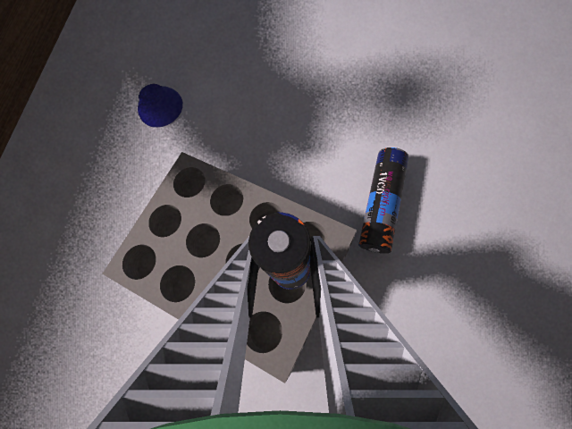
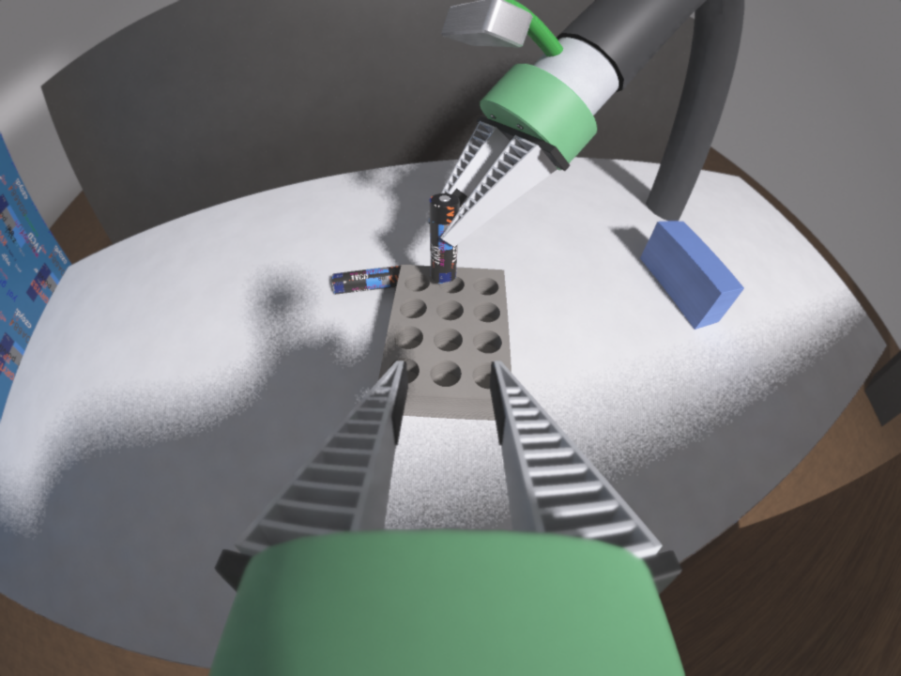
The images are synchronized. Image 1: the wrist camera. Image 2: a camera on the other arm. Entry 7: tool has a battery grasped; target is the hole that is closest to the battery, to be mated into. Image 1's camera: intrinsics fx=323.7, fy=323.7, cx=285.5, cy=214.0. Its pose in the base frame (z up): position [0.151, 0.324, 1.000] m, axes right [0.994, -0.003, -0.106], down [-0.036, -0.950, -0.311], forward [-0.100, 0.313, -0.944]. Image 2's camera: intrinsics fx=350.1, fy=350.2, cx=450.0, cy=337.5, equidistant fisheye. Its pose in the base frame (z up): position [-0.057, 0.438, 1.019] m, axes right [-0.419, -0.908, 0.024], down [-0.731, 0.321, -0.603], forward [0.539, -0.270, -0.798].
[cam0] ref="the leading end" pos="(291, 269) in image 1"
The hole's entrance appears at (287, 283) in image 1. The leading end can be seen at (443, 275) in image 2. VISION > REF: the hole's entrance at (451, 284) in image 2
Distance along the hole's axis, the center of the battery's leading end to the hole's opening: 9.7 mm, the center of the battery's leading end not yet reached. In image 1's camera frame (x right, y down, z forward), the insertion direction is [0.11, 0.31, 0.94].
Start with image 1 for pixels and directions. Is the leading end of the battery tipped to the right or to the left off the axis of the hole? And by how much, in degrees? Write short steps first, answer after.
Leading end at (291, 269)
50 mm back along its center line: (283, 252)
If it were straight, that would be at (279, 250)
The difference has a component of 4.2 px to the right
At about 2.51 px/mm, that's 4.2 / 2.51 = 1.7 mm
Its rear end leans asin(1.7 / 50) = 2° that way, so its leading end points to the left
Answer: Left, 2 deg
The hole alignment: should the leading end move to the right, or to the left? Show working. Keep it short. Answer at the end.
Leading end at (291, 269), hole at (287, 283)
Gap along the axis ≈ 9.7 mm
Pushed straight in, it lands at (292, 272)
Its miss has a component of 5.6 px to the right
Scale that way ≈ 1.76 px/mm
Offset = 5.6 / 1.76 = 3.2 mm
Answer: Left
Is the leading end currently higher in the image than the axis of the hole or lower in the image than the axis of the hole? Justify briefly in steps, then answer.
Leading end at (291, 269), hole at (287, 283)
Gap along the axis ≈ 9.7 mm
Pushed straight in, it lands at (292, 272)
Its miss has a component of 11.2 px toward the top of the picture
Scale that way ≈ 1.78 px/mm
Offset = 11.2 / 1.78 = 6.3 mm
Answer: Higher
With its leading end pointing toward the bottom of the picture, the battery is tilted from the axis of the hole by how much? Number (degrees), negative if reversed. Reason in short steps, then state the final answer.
Leading end at (291, 269)
50 mm back along its center line: (283, 252)
If it were straight, that would be at (279, 250)
The difference has a component of 1.9 px toward the bottom of the picture
At about 2.5 px/mm, that's 1.9 / 2.5 = 0.8 mm
Its rear end leans asin(0.8 / 50) = 1° that way, so its leading end points toward the top of the picture
Answer: -1
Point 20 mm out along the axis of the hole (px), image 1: (283, 279)
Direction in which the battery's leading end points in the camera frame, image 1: [0.07, 0.30, 0.95]
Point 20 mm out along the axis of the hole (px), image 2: (452, 266)
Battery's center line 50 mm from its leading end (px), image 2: (444, 223)
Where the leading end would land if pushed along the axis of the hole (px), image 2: (443, 283)
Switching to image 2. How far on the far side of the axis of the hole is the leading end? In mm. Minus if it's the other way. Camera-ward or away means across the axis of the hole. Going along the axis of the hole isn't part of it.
0.2
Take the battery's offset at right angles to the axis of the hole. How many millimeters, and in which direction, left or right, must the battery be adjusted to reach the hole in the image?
7.1 mm, right
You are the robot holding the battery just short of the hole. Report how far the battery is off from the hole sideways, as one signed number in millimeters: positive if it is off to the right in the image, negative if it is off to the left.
-7.1 mm
